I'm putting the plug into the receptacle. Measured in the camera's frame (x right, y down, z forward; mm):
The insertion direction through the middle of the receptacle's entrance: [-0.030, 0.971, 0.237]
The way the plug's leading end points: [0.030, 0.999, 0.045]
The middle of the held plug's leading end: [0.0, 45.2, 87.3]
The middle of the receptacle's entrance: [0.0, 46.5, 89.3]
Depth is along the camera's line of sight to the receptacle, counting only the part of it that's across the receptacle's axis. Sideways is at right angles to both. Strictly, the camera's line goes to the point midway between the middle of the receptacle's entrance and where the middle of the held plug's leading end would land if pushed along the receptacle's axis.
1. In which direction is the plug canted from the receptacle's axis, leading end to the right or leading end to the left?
Right
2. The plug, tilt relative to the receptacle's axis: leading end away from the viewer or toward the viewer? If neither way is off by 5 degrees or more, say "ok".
Toward
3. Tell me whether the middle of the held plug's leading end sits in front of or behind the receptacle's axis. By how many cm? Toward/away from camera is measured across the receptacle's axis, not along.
0.16 cm in front
